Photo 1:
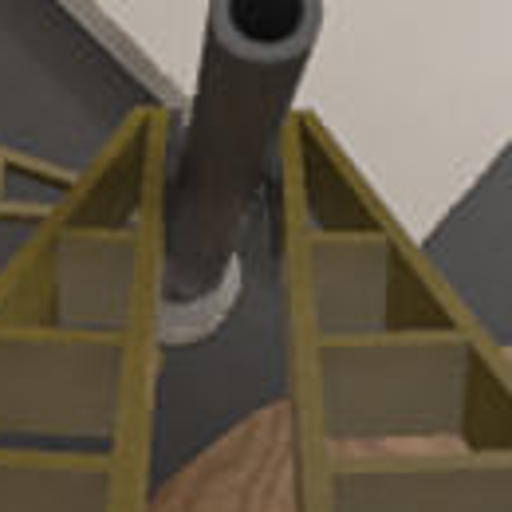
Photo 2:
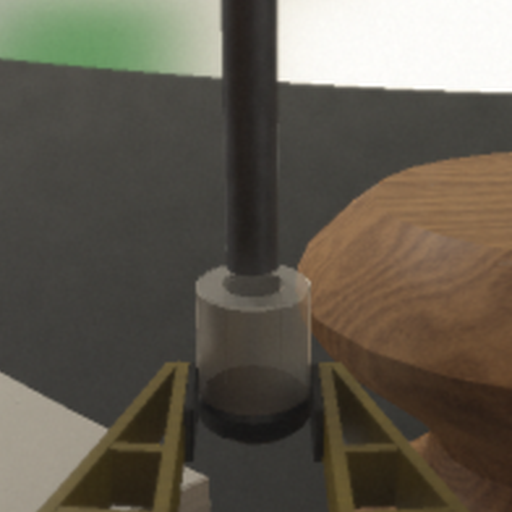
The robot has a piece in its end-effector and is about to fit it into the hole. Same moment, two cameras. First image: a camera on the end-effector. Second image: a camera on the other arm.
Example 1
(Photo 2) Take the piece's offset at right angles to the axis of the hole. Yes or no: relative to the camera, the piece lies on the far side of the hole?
Yes

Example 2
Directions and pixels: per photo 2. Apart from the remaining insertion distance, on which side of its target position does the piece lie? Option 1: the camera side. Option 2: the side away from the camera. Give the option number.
2
